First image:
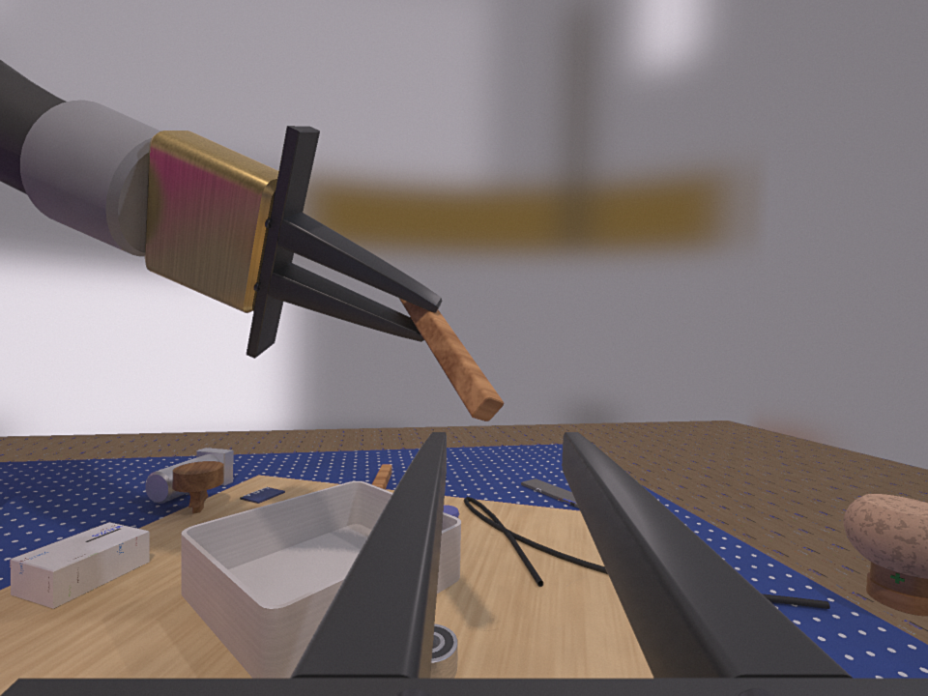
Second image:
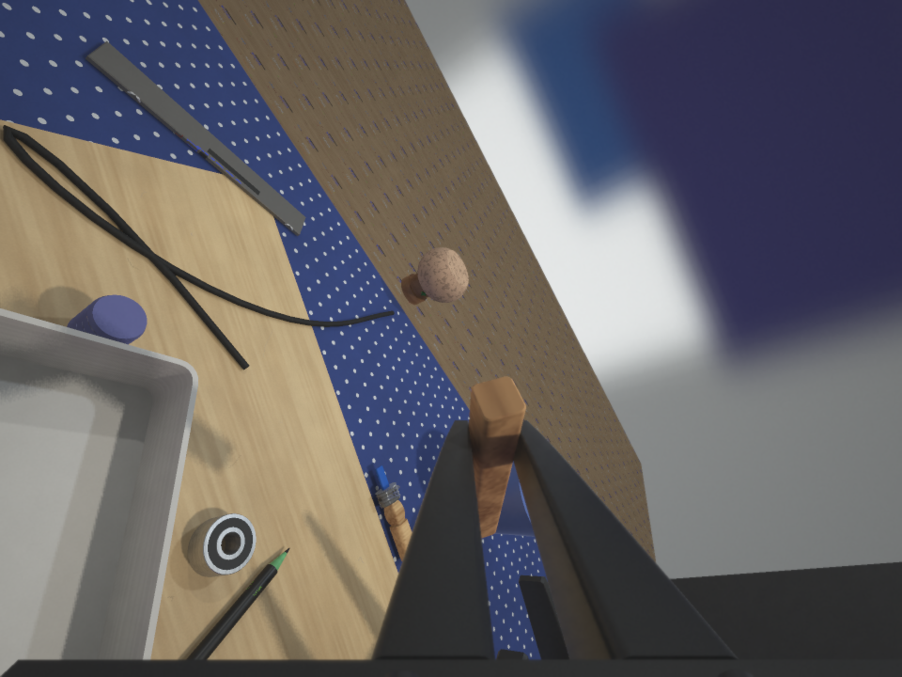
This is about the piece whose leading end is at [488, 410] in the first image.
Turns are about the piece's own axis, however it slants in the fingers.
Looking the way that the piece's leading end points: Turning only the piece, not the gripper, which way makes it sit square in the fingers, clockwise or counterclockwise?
clockwise
